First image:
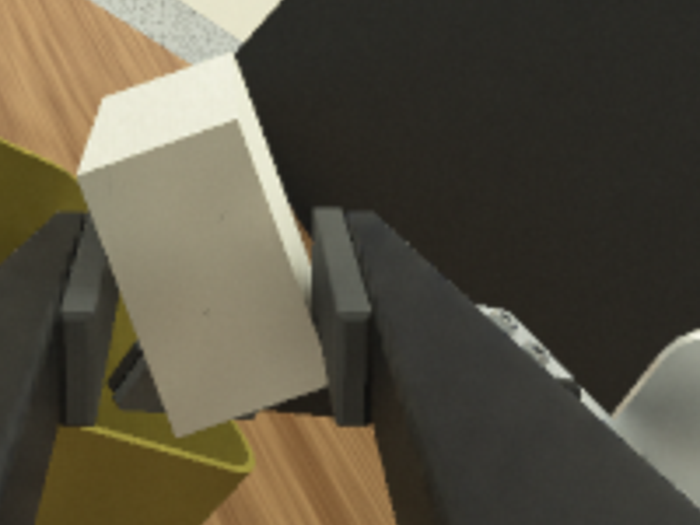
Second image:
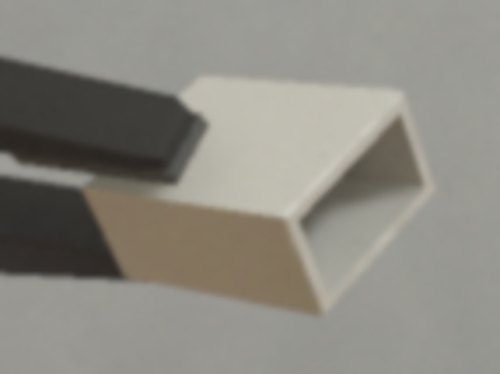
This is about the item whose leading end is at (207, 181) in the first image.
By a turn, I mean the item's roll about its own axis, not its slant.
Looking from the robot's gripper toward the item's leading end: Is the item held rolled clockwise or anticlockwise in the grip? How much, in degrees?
anticlockwise, 19.9°
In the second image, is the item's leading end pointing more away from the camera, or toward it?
toward
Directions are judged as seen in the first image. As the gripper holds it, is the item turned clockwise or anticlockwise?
anticlockwise
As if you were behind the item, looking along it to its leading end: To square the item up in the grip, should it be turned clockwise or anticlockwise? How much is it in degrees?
clockwise, 19.9°
